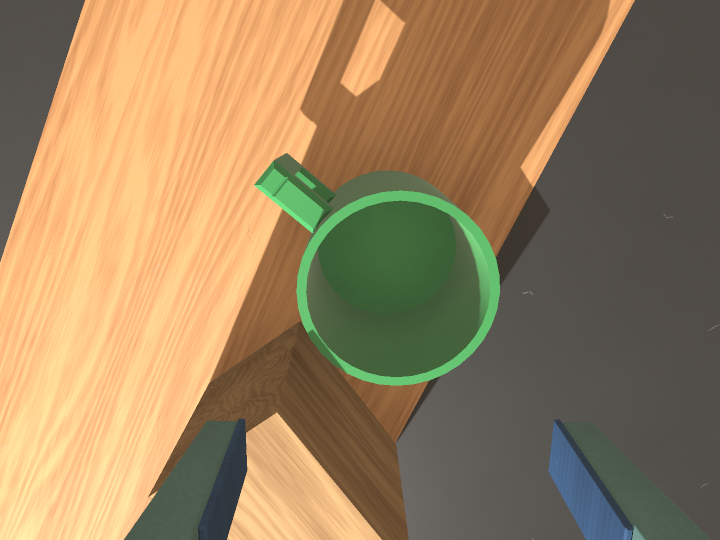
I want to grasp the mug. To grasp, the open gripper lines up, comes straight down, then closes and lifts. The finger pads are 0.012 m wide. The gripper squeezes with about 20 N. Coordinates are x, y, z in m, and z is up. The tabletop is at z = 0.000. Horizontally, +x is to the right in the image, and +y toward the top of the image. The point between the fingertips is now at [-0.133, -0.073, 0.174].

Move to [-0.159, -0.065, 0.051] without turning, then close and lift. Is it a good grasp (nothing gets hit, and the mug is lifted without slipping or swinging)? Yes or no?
Yes

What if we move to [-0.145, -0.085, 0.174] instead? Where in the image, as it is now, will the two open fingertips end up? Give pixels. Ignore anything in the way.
[190, 497] and [487, 498]

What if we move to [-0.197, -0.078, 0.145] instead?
[10, 402] and [257, 403]
